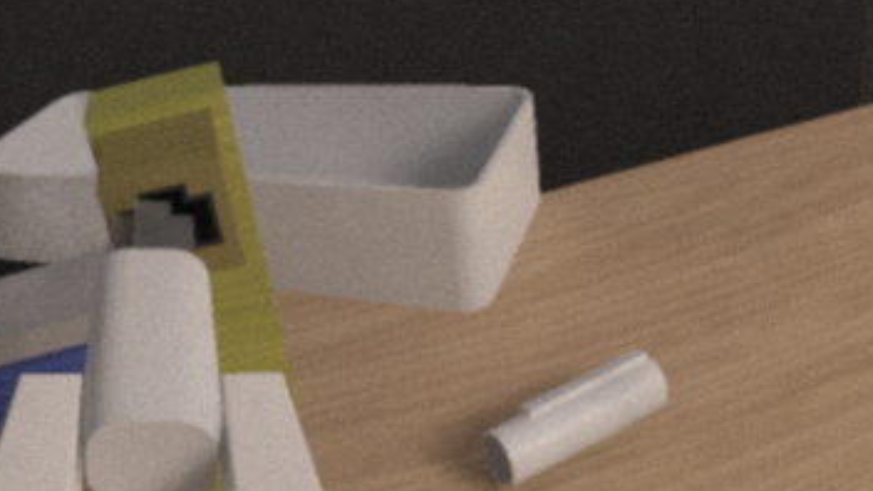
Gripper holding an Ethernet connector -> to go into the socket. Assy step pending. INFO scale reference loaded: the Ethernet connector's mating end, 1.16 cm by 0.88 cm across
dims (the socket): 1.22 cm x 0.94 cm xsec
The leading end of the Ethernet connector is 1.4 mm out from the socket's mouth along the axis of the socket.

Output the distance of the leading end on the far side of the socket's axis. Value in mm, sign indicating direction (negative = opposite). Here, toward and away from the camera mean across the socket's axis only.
0.3
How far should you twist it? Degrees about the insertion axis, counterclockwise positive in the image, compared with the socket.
+16
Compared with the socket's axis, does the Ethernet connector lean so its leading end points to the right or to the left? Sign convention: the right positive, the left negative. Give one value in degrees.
0
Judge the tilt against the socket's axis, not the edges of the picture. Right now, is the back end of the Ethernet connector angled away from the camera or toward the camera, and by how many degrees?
Away from the camera, 2 degrees
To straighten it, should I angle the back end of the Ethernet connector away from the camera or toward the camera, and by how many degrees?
Toward the camera, 2 degrees
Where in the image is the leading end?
[150, 234]
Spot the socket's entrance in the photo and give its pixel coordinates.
[172, 227]
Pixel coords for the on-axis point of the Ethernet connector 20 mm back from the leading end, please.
[151, 311]
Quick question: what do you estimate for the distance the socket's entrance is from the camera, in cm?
13.3 cm
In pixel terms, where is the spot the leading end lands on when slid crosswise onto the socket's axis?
[172, 232]
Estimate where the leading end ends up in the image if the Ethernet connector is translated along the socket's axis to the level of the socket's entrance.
[150, 230]
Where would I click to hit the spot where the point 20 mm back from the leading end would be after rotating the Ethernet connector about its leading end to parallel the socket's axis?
[150, 307]
